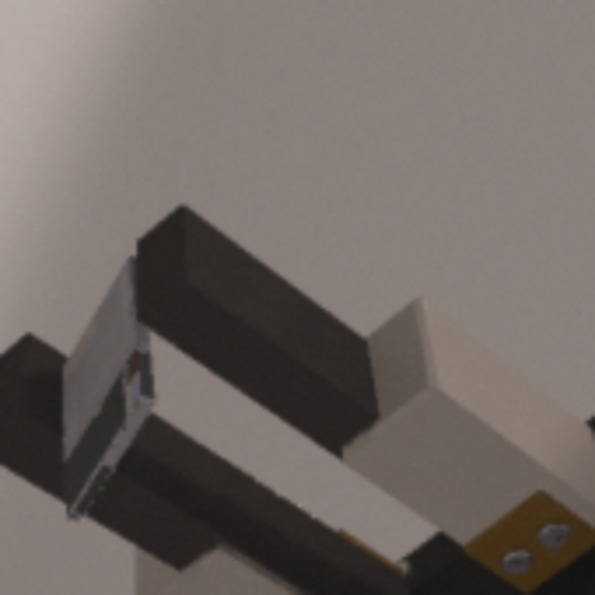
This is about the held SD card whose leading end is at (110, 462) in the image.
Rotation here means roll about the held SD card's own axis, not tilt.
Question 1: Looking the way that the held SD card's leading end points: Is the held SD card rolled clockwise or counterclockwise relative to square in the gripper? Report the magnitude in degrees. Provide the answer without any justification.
clockwise, 18°
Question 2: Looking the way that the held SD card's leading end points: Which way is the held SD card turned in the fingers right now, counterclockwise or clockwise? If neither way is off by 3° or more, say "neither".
clockwise
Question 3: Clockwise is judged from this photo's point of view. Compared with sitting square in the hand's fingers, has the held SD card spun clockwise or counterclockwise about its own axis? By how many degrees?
counterclockwise, 18°
